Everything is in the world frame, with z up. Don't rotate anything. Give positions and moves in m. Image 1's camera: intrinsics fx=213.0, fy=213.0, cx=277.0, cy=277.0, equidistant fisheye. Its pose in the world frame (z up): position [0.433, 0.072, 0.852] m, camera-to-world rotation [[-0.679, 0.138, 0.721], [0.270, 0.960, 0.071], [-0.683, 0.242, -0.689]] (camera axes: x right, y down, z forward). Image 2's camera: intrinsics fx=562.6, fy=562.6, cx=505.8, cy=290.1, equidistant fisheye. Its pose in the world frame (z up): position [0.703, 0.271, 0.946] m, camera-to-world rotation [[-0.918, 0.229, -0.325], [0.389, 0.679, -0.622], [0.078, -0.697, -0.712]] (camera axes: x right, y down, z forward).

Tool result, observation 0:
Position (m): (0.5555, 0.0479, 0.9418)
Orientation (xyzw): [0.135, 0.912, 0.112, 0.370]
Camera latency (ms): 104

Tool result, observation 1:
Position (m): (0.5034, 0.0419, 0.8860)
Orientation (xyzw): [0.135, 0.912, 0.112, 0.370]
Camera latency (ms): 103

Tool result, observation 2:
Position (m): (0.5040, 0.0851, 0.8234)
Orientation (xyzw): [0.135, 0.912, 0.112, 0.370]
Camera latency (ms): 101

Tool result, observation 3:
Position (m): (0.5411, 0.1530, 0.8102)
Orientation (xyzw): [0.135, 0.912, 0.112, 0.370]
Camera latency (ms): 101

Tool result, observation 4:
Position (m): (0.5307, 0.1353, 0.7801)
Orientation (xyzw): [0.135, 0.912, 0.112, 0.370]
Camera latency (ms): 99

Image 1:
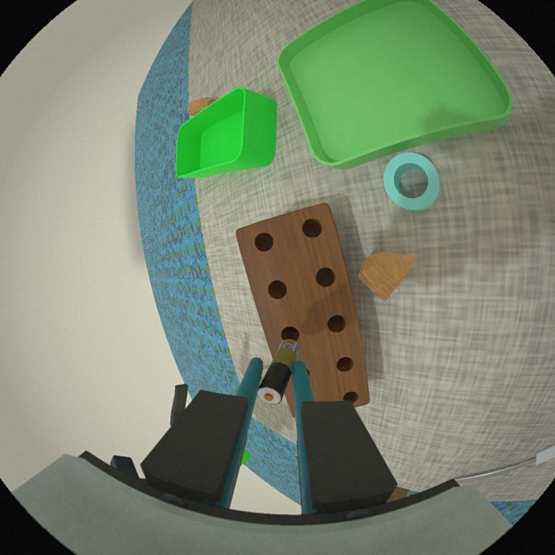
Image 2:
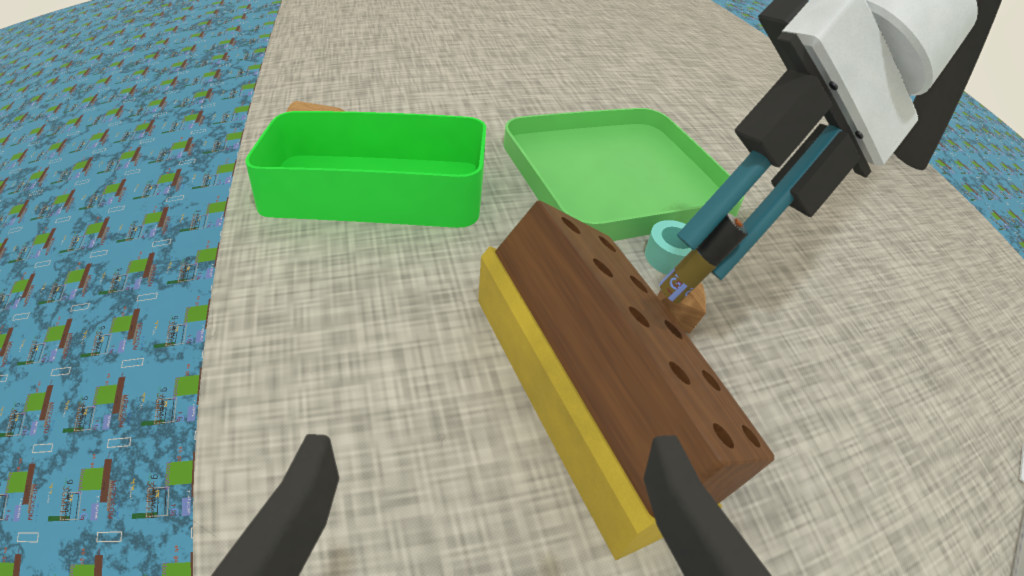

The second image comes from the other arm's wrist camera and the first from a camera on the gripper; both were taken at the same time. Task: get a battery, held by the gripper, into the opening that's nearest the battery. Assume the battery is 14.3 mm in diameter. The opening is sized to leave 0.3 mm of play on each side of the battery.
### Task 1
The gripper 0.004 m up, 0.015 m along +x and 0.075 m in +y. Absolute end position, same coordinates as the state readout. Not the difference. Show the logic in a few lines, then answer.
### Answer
Now at (0.5307, 0.1353, 0.7801)
Move by (0.0150, 0.0750, 0.0040)
x: 0.5307 + 0.0150 = 0.5457
y: 0.1353 + 0.0750 = 0.2103
z: 0.7801 + 0.0040 = 0.7841
Final answer: (0.5457, 0.2103, 0.7841)
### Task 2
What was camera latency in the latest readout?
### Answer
99 ms
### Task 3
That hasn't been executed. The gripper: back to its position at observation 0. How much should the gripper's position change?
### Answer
(0.0248, -0.0874, 0.1617)
